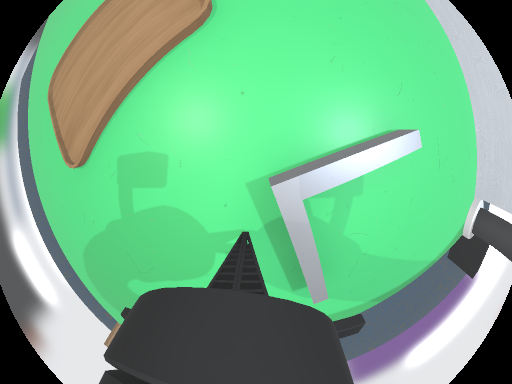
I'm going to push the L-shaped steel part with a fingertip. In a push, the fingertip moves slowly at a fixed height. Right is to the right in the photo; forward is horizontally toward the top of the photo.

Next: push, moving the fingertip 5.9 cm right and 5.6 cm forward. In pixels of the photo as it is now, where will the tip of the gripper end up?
(324, 164)

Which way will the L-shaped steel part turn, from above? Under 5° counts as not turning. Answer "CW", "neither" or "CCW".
CW
